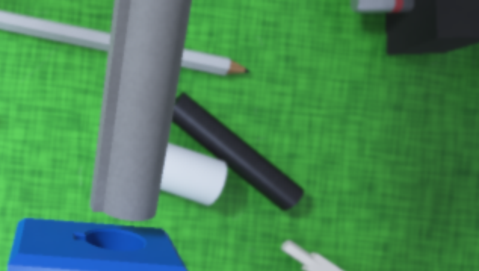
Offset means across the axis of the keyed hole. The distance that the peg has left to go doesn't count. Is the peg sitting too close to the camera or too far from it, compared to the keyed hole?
Too far
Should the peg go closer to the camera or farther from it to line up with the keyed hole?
Closer
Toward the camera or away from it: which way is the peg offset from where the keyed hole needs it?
Away
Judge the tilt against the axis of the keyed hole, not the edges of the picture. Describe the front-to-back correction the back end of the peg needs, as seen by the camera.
Leaning away from the camera
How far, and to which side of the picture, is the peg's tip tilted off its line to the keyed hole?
2° to the left
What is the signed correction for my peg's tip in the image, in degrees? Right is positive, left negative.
2°
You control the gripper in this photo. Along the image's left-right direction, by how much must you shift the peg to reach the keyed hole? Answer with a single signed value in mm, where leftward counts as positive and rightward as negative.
+1.6 mm
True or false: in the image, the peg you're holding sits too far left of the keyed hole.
False
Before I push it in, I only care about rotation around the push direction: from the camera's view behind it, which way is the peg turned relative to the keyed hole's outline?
Counterclockwise
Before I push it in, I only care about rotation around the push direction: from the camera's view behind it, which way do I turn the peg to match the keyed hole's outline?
Clockwise
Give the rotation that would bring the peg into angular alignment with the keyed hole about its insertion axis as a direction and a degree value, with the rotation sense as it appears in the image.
clockwise 11 deg
